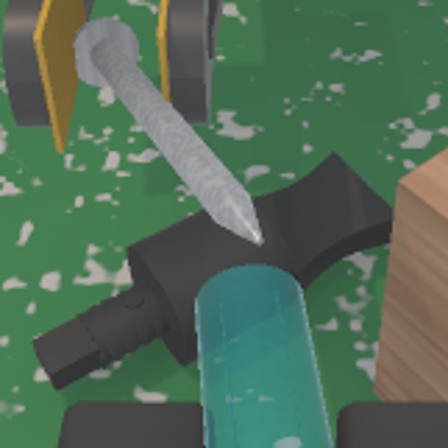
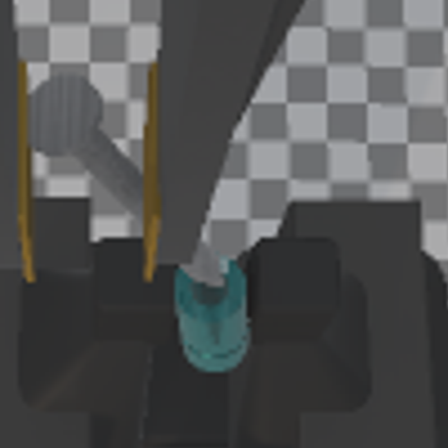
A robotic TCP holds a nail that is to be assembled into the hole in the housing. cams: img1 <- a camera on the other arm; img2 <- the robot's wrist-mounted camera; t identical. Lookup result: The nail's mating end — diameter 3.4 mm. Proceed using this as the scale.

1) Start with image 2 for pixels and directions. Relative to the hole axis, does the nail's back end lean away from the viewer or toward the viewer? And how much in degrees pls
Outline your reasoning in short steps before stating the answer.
Tip at (221,285)
30 mm back along its center line: (100,156)
If it were straight, that would be at (214,188)
The difference has a component of 50.1 px away from the viewer
At about 10.67 px/mm, that's 50.1 / 10.67 = 4.7 mm
Its back end leans asin(4.7 / 30) = 9° that way, so its tip points toward the viewer
Final answer: 9° away
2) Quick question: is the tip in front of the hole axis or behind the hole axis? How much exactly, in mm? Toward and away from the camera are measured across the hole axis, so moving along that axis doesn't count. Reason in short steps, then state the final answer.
Image 2: tip at (221,285), hole at (210,287)
Image 1: tip at (260,241), hole at (249,302)
Let g be the gap along the axis, d the offset away from image 2's camera, and s the offset to the right in image 2
s ≈ 1.2 mm
In image 2 it looks 0.1 mm out along the axis: 0.28 g + 0.96 d - 0.01 s = 0.1
In image 1 it looks 4.3 mm out along the axis: 0.75 g - 0.65 d - 0.09 s = 4.3
Solving: g = 4.8 mm, d = -1.3 mm
Final answer: 1.3 mm in front
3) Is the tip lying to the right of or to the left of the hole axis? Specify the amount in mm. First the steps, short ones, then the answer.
Tip at (221,285), hole at (210,287)
Gap along the axis ≈ 4.7 mm
Pushed straight in, it lands at (222,298)
Its miss has a component of 11.9 px to the right
Scale that way ≈ 9.52 px/mm
Offset = 11.9 / 9.52 = 1.2 mm
Final answer: 1.2 mm right
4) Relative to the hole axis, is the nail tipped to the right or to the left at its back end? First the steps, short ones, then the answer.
Tip at (221,285)
30 mm back along its center line: (100,156)
If it were straight, that would be at (214,188)
The difference has a component of 111.6 px to the left
At about 11.36 px/mm, that's 111.6 / 11.36 = 9.8 mm
Its back end leans asin(9.8 / 30) = 19° that way, so its tip points to the right
Final answer: Left
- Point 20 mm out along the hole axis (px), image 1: (225,129)
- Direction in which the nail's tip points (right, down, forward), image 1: [0.45, 0.44, -0.78]
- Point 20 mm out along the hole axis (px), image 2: (204,228)
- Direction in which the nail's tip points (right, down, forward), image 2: [0.41, 0.42, 0.81]
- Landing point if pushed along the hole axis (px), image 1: (267,289)
